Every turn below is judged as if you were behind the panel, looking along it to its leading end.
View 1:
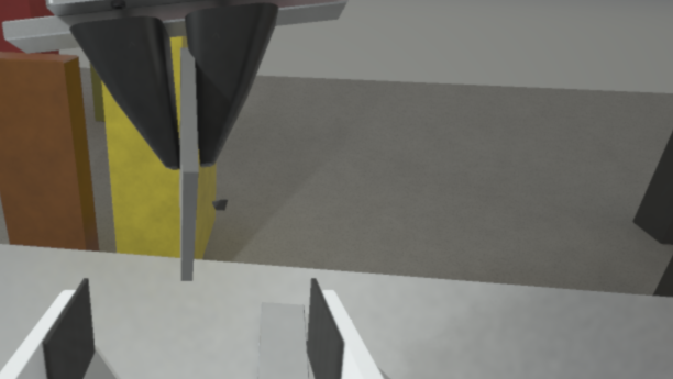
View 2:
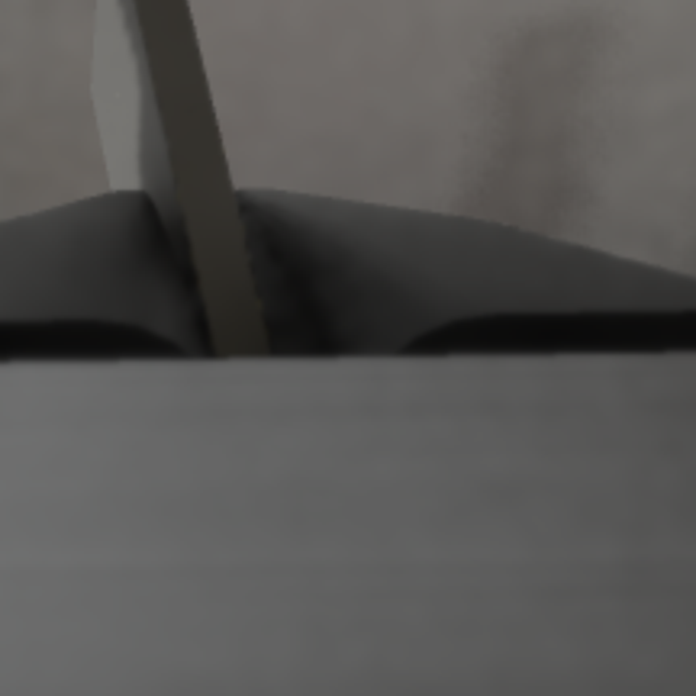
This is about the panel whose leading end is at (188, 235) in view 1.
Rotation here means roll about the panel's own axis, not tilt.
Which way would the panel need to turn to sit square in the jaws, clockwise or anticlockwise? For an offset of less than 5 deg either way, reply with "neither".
Clockwise

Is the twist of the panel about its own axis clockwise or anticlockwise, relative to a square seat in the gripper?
Anticlockwise
